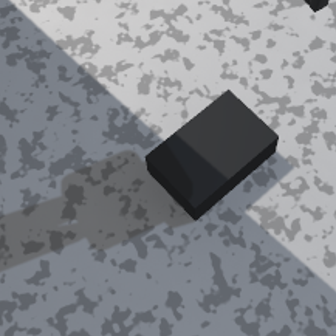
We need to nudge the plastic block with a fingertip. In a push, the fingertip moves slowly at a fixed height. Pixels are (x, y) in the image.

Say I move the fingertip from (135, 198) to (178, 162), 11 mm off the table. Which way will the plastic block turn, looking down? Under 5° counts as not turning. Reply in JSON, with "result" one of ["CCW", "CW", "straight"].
{"result": "CW"}
